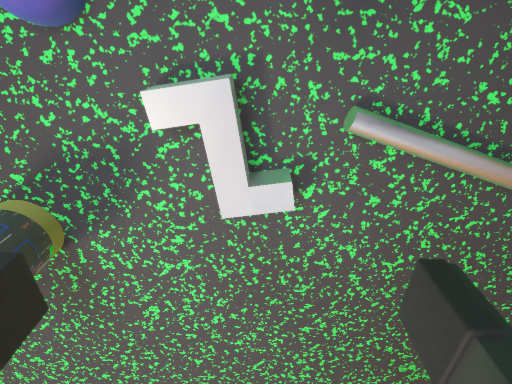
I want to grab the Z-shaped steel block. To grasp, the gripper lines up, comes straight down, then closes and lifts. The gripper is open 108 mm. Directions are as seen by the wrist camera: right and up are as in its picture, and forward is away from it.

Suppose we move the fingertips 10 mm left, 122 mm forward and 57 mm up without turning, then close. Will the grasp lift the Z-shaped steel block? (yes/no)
yes
